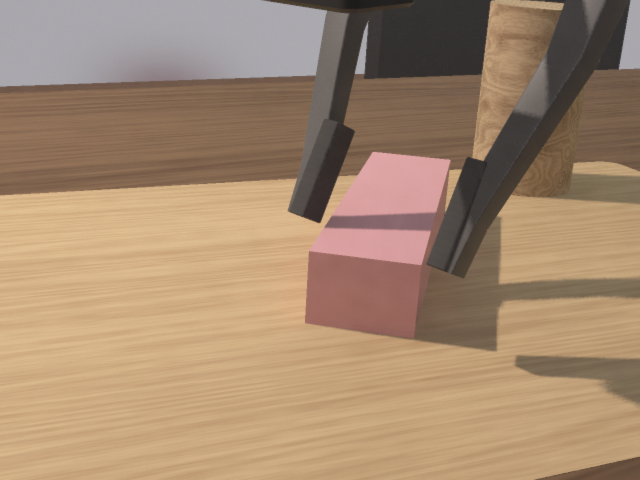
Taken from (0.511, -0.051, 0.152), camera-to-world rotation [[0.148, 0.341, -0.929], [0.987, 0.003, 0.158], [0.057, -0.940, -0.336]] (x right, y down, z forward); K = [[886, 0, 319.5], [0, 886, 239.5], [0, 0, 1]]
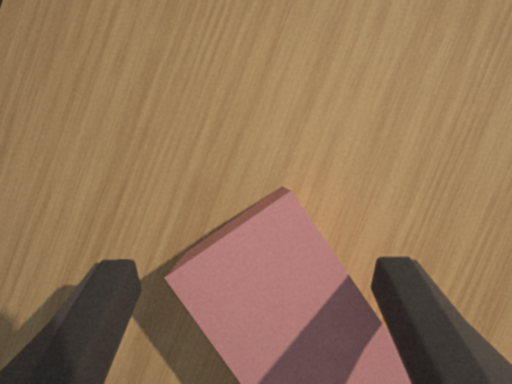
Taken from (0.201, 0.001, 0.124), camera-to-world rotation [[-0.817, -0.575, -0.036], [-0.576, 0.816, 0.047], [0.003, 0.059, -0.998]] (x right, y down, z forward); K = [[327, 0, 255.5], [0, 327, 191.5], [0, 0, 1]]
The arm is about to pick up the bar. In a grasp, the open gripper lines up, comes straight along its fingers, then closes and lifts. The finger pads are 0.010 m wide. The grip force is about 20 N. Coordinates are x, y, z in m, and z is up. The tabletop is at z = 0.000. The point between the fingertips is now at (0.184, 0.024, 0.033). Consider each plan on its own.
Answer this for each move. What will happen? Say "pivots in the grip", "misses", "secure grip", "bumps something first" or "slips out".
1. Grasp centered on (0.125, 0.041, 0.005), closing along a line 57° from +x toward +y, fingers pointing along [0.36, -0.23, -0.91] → secure grip
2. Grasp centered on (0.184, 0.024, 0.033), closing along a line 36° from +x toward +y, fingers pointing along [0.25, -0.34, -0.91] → slips out
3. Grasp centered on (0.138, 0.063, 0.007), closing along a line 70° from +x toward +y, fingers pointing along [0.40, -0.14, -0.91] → bumps something first
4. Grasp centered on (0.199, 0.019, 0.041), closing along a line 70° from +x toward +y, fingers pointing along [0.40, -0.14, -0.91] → misses
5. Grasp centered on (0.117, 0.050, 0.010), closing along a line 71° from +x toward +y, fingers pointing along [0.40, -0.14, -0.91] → secure grip
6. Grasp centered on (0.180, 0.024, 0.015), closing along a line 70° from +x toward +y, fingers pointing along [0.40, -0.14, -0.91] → secure grip
